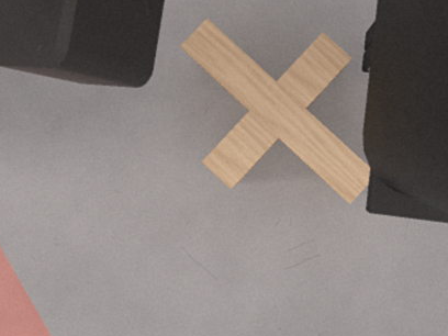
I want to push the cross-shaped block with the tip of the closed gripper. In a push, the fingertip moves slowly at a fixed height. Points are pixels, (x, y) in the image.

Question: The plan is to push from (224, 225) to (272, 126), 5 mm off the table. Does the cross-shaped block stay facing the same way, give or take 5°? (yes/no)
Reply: no
